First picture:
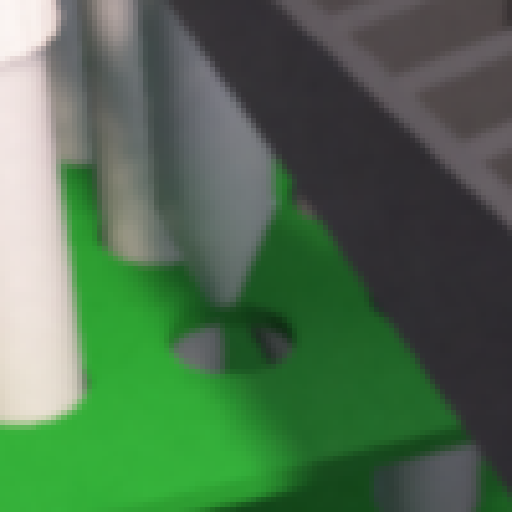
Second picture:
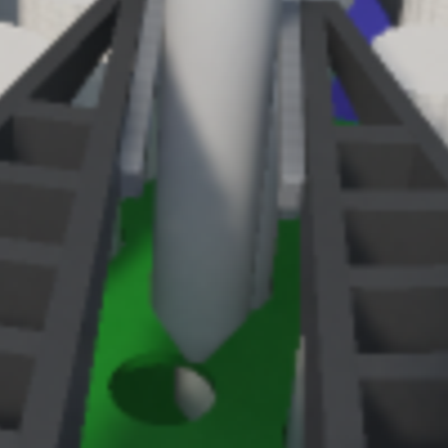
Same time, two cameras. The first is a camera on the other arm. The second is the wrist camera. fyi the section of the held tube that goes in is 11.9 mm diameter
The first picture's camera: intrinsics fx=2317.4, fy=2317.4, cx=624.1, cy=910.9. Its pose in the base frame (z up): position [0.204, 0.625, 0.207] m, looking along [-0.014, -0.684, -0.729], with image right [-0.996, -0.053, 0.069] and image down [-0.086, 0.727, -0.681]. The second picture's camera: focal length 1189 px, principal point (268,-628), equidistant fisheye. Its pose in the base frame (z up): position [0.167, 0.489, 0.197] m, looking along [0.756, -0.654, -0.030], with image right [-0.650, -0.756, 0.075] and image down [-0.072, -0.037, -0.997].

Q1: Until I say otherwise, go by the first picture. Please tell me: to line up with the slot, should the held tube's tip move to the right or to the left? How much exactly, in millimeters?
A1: 0.8 mm right

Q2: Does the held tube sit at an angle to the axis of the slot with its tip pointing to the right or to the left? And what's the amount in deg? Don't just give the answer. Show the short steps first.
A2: Tip at (221,298)
20 mm back along its center line: (209,116)
If it were straight, that would be at (209,116)
The difference has a component of 0.0 px to the left
At about 10.53 px/mm, that's 0.0 / 10.53 = 0.0 mm
Its rear end leans asin(0.0 / 20) = 0° that way
So: 0°

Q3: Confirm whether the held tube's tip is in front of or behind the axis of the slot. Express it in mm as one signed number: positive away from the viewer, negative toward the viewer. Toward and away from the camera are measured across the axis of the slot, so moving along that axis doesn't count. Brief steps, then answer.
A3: The first picture: tip at (221,298), slot at (231,338)
The second picture: tip at (196,355), slot at (162,388)
Let g be the gap along the axis, d the offset away from the first picture's camera, and s the offset to the right in the first picture
s ≈ -0.8 mm
In the first picture it looks 4.0 mm out along the axis: 0.84 g + 0.55 d = 4.0
In the second picture it looks 3.9 mm across the axis (right is positive): 0.63 d + 0.77 s = 3.9
Solving: g = 0.1 mm, d = 7.2 mm
So: 7.2
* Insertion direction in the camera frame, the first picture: [-0.07, 0.68, 0.73]
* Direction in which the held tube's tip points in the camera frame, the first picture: [-0.07, 0.68, 0.73]
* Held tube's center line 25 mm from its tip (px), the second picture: (206,220)
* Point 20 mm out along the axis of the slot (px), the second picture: (168,283)
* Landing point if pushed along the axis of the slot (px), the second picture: (196,355)
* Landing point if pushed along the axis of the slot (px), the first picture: (221,299)

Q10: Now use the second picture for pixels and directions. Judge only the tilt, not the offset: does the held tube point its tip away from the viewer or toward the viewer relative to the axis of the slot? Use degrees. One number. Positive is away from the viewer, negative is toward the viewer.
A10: 0

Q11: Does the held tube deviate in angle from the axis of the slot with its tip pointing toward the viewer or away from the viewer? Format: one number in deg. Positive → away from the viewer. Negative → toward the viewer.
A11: 0
